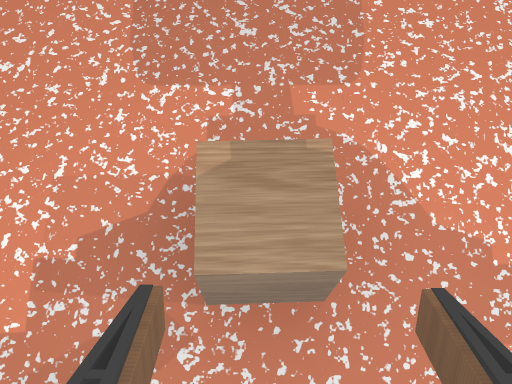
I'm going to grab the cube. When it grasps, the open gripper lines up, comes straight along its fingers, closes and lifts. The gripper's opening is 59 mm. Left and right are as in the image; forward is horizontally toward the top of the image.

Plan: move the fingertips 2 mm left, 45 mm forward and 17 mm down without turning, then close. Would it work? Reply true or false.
true

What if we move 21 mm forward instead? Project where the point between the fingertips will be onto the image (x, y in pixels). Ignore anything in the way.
[288, 223]
